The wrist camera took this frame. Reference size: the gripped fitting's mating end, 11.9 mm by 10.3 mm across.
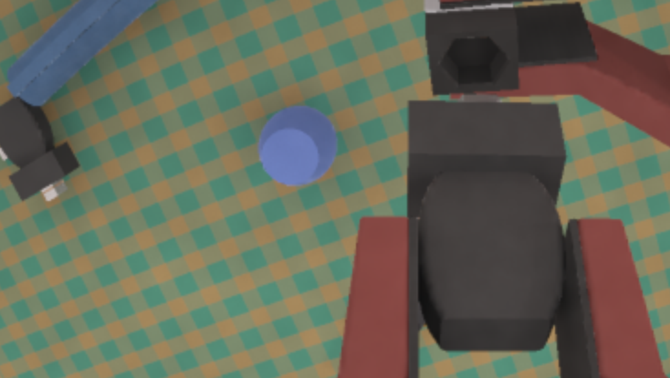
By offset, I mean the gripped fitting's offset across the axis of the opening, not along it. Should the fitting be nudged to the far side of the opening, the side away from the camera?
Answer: No
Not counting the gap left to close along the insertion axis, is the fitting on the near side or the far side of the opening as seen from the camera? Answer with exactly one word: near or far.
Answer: far
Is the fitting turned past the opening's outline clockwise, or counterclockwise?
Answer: clockwise
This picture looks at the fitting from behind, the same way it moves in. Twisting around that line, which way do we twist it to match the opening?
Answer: Counterclockwise.
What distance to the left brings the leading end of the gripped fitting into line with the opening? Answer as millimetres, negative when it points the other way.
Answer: 0
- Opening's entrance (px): [473, 63]
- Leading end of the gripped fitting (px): [478, 114]
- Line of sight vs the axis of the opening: 39°
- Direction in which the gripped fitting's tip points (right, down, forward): [-0.02, -0.83, 0.56]
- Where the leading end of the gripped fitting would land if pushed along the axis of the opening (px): [475, 81]
